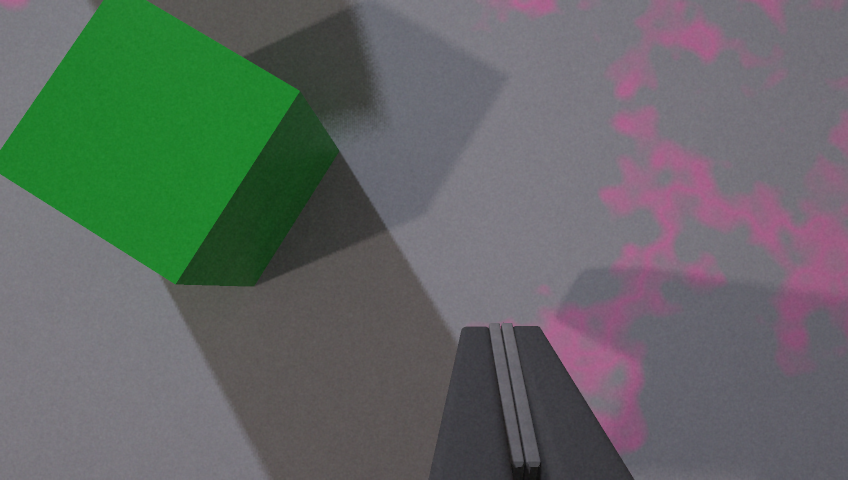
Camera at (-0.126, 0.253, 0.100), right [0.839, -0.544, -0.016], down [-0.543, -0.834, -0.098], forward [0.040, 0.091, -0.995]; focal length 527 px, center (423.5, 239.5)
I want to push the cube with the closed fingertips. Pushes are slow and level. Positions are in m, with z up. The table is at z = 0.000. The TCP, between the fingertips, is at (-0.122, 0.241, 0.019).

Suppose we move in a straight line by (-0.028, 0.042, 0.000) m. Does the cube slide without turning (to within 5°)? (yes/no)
no

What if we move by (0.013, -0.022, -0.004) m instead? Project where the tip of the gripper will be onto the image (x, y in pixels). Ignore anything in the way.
(644, 416)

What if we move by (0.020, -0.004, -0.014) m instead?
(596, 295)

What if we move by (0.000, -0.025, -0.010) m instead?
(575, 467)
